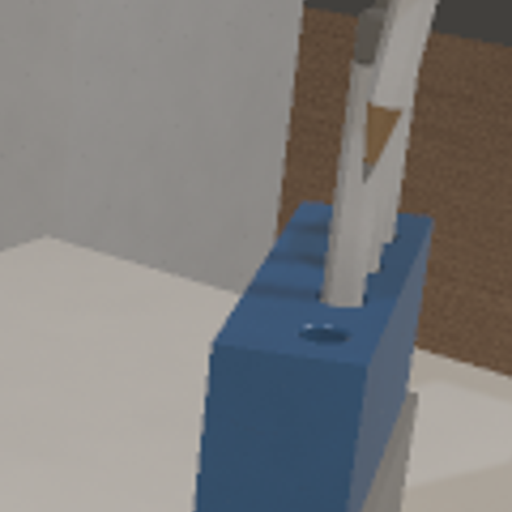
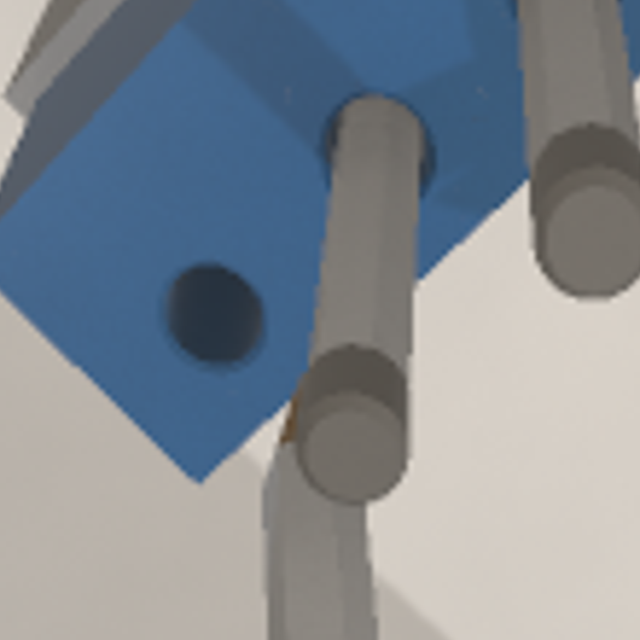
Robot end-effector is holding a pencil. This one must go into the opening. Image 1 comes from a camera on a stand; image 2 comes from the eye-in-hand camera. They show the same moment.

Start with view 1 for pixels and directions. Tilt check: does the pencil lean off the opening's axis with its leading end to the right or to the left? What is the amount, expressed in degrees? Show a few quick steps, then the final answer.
Leading end at [364, 181]
30 mm back along its center line: [400, 49]
If it were straight, that would be at [383, 47]
The difference has a component of 17.4 px to the right
At about 4.76 px/mm, that's 17.4 / 4.76 = 3.7 mm
Its back end leans asin(3.7 / 30) = 7° that way, so its leading end points to the left
Final answer: 7° left
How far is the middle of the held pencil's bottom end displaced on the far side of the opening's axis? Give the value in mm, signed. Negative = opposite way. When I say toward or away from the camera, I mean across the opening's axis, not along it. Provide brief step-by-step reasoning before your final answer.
View 1: leading end at [364, 181], opening at [323, 333]
View 2: leading end at [304, 378], opening at [213, 318]
Let g be the gap along the axis, d the offset away from view 1's camera, and s the offset to the right in view 1
s ≈ 4.4 mm
In view 1 it looks 34.3 mm out along the axis: 0.94 g + 0.34 d = 34.3
In view 2 it looks 2.5 mm out along the axis: 0.4 g - 0.84 d + 0.37 s = 2.5
Solving: g = 31.4 mm, d = 13.9 mm
Final answer: 13.9
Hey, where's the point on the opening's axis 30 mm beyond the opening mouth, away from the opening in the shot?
[341, 204]
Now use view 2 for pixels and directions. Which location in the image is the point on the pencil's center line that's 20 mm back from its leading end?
[312, 493]
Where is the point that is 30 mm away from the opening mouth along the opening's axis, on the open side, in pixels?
[186, 444]
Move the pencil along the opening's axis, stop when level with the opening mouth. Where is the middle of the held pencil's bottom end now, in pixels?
[320, 249]
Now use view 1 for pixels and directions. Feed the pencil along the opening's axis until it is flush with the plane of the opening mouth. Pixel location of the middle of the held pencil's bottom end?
[346, 314]
